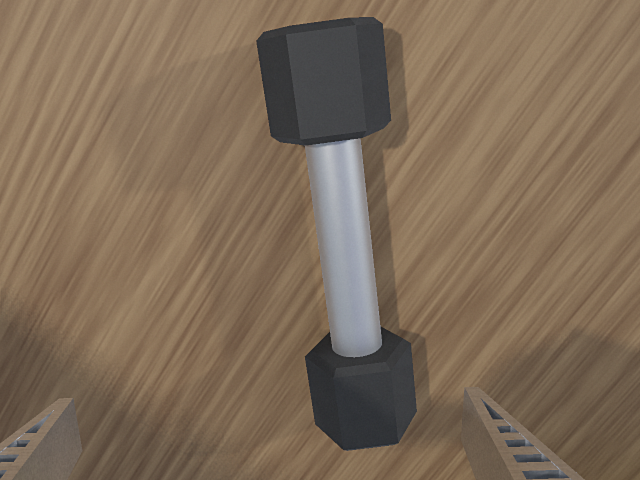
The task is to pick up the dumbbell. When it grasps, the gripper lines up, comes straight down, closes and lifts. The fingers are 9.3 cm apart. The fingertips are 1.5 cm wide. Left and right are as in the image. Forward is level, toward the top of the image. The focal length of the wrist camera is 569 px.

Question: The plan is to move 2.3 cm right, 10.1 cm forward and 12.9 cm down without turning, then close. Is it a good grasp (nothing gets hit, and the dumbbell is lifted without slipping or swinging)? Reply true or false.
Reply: false
